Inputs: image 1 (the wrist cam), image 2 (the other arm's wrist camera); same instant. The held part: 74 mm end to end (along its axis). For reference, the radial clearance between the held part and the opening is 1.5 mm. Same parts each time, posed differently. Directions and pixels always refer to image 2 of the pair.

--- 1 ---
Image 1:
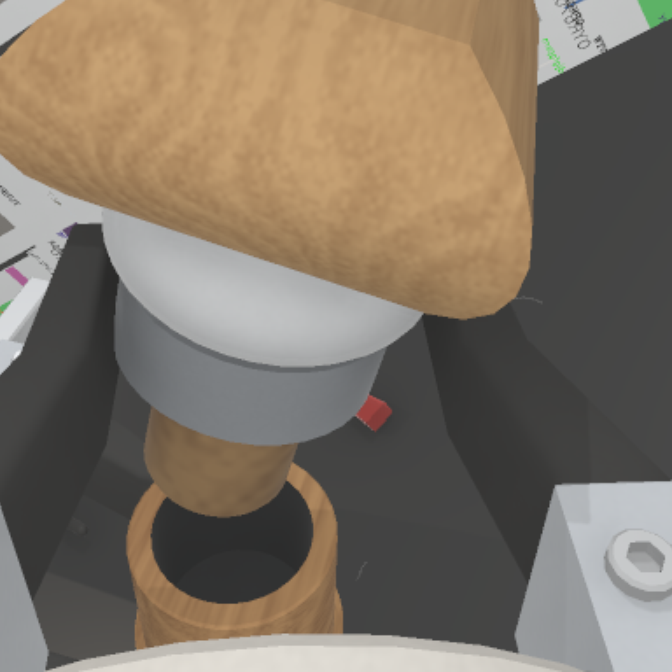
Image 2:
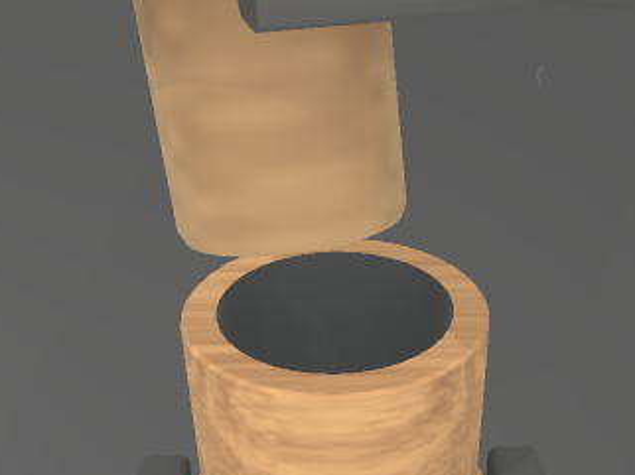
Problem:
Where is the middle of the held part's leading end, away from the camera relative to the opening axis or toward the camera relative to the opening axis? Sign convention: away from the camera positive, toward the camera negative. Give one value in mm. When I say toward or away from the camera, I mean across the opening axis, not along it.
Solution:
-3

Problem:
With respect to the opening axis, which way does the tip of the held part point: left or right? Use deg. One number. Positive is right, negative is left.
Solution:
5.2
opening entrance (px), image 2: (335, 307)
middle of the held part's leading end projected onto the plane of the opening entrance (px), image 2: (299, 324)
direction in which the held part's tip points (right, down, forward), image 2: [0.11, 0.88, 0.46]

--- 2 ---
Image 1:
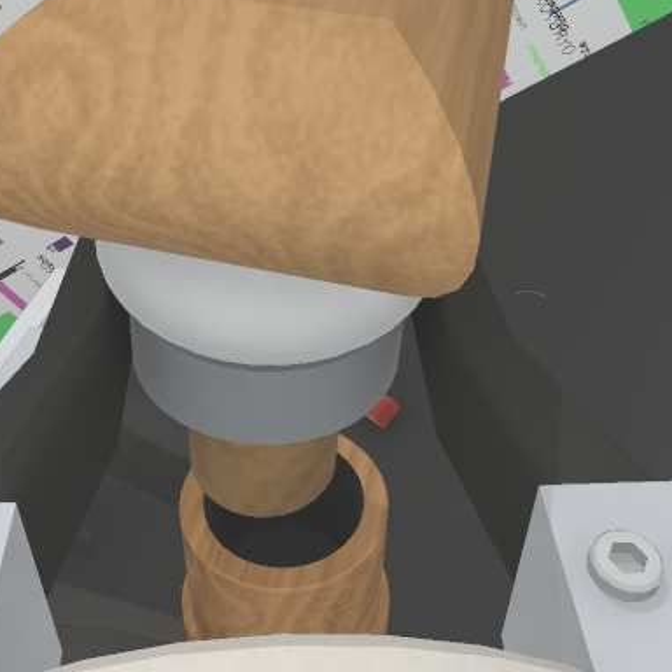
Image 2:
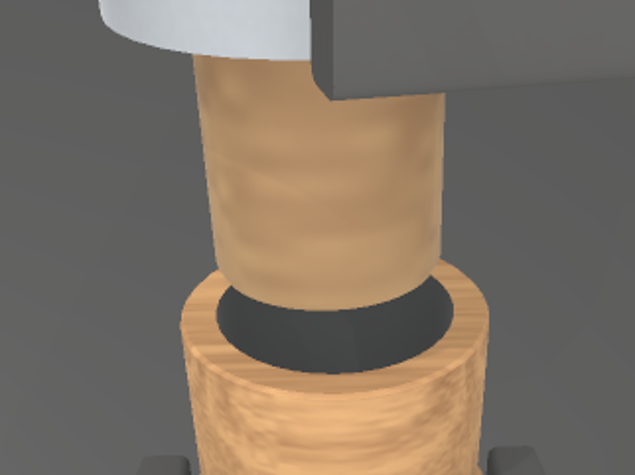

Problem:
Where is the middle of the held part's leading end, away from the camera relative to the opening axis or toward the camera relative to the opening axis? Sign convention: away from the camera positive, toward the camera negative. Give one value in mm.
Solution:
-3

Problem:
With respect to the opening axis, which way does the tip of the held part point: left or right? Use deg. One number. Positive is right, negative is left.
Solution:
0.6
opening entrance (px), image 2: (335, 307)
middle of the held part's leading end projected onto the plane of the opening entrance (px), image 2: (330, 323)
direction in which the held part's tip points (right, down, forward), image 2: [0.02, 0.80, 0.60]

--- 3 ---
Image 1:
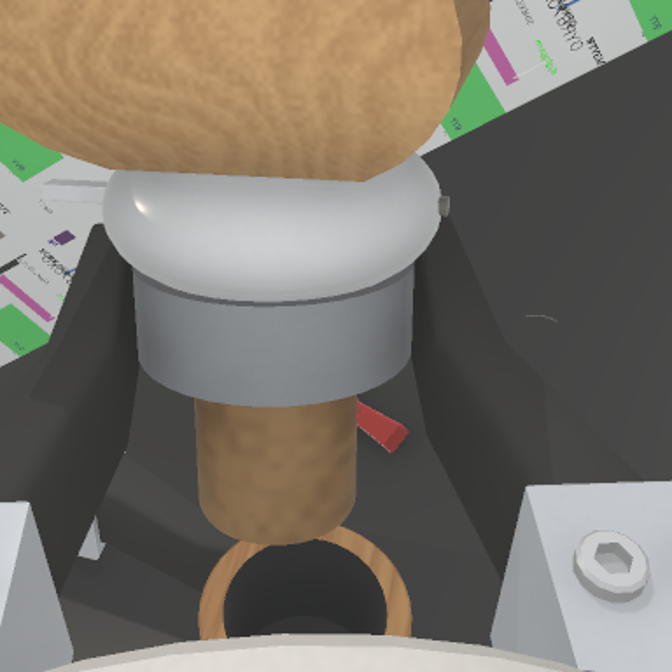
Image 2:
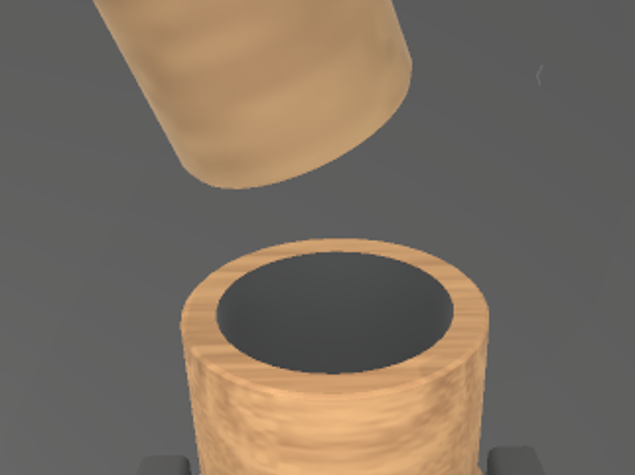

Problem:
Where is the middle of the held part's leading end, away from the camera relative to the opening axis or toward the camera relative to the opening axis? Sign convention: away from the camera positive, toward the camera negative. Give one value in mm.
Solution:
-4

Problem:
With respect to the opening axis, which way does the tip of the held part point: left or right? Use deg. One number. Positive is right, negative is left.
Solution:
20.2
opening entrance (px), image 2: (335, 307)
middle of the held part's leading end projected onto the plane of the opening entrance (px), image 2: (308, 331)
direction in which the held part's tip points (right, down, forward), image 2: [0.35, 0.65, 0.67]

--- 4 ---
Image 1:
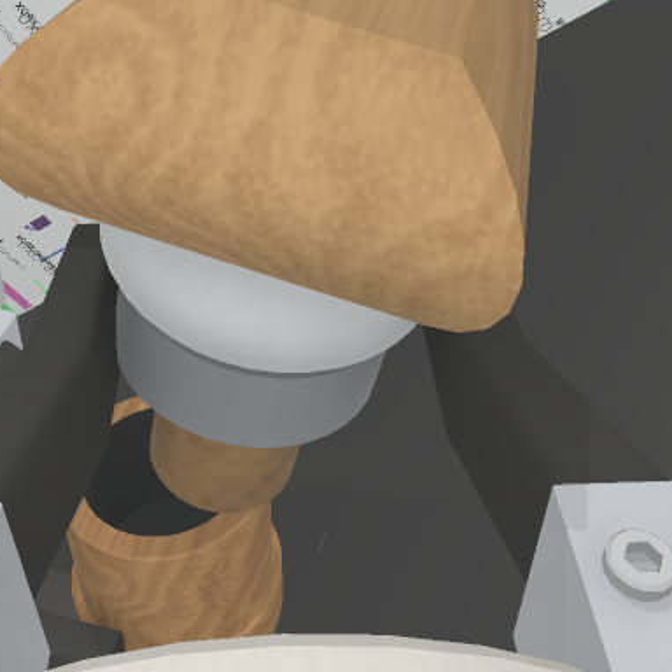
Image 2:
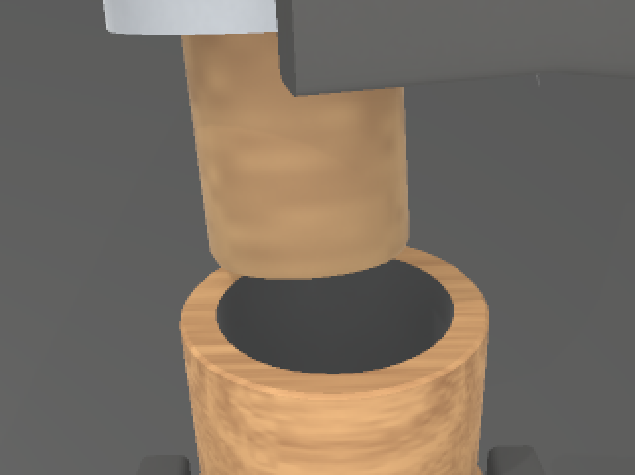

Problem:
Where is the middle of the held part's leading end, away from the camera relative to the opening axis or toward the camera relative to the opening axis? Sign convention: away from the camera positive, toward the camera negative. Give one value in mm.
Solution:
8

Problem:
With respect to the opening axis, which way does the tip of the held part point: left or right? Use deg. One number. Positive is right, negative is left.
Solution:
2.5
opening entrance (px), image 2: (335, 307)
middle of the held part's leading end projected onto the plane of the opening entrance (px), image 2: (311, 268)
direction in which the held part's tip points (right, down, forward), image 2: [0.06, 0.88, 0.47]

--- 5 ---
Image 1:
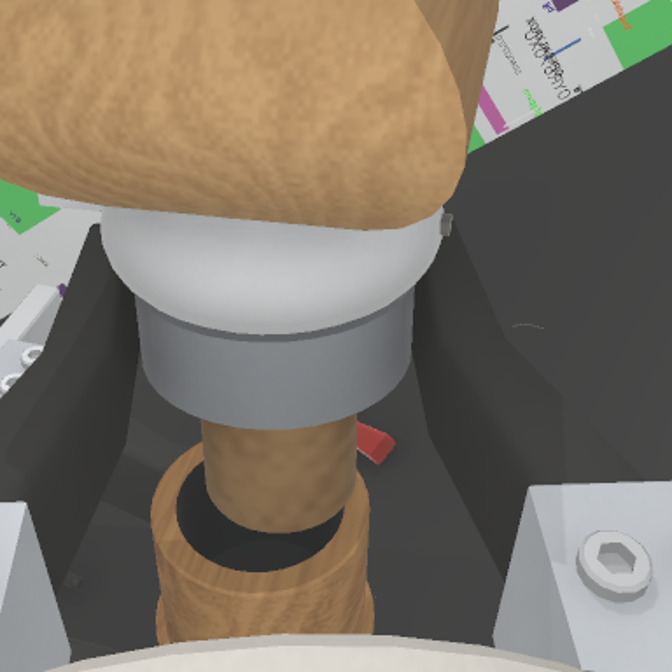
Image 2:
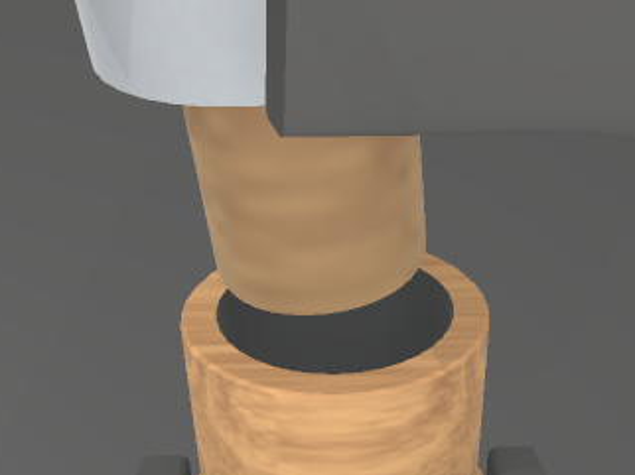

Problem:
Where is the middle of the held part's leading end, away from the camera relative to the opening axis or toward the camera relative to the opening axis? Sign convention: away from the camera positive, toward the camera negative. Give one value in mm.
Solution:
3

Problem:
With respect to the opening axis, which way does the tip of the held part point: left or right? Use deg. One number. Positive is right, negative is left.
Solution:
5.1
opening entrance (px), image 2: (335, 307)
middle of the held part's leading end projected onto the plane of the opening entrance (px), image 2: (323, 293)
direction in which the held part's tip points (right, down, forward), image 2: [0.09, 0.75, 0.66]

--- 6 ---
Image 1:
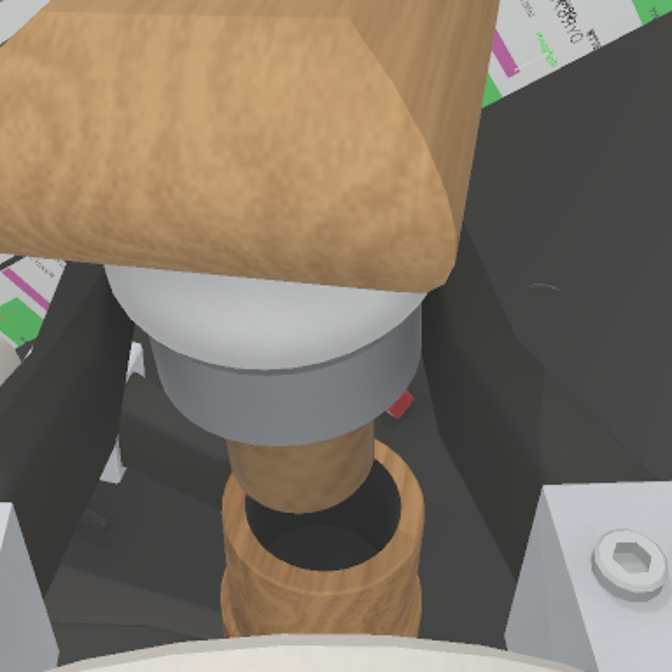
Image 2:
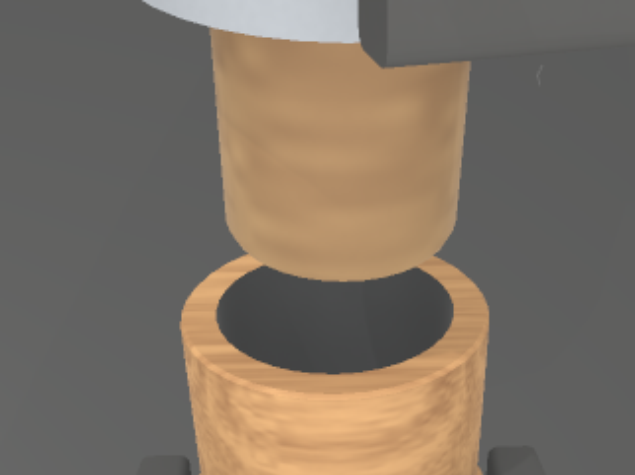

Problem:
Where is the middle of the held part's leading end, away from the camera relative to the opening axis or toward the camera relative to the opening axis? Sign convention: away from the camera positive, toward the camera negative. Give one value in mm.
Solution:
-3

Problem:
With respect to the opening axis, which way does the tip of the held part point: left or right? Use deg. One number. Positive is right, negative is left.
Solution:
-1.3
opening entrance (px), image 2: (335, 307)
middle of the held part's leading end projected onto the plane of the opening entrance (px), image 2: (343, 323)
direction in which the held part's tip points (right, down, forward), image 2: [-0.02, 0.72, 0.69]
